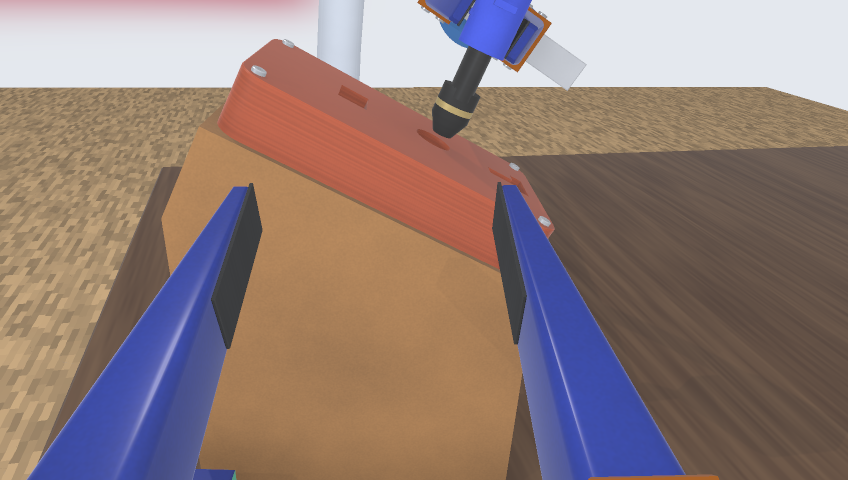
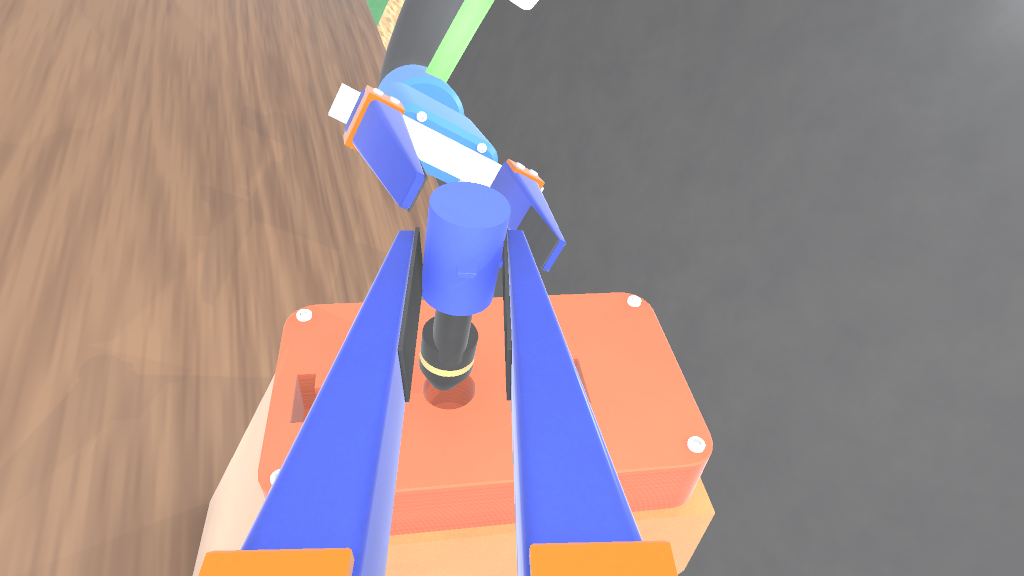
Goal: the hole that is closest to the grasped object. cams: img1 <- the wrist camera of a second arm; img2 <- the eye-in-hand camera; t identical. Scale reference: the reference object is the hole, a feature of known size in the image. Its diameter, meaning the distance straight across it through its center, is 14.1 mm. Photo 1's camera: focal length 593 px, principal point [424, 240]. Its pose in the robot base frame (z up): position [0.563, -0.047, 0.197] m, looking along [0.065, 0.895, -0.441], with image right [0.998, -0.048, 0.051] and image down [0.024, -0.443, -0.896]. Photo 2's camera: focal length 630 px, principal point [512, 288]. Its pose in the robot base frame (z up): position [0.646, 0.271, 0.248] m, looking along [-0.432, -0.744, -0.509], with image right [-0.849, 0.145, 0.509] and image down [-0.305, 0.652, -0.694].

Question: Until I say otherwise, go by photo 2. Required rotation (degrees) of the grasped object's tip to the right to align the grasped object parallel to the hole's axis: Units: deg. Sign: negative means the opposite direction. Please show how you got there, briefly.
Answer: Tip at [443, 379]
50 mm back along its center line: [467, 226]
If it were straight, that would be at [444, 223]
The difference has a component of 22.4 px to the right
At about 4.75 px/mm, that's 22.4 / 4.75 = 4.7 mm
Its rear end leans asin(4.7 / 50) = 5° that way, so its tip points to the left
So: 5

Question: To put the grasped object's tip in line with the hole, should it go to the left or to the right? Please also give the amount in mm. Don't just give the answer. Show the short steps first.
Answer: Tip at [443, 379], hole at [449, 388]
Gap along the axis ≈ 3.4 mm
Pushed straight in, it lands at [443, 388]
Its miss has a component of 6.0 px to the left
Scale that way ≈ 3.77 px/mm
Offset = 6.0 / 3.77 = 1.6 mm
So: Right, 1.6 mm

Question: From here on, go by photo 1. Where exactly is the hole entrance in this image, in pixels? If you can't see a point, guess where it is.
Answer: [433, 139]

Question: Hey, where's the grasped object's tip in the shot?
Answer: [441, 133]

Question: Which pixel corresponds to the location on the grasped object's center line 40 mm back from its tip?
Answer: [491, 26]

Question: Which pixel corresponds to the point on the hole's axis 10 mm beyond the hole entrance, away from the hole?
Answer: [447, 115]

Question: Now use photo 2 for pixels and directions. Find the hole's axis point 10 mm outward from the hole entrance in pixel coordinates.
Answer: [449, 362]

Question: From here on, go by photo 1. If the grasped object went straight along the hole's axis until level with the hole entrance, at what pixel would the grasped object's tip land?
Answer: [437, 141]

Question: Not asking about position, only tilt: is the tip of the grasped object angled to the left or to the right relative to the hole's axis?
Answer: Right

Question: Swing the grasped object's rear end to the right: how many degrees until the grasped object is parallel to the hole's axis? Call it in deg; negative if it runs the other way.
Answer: 5
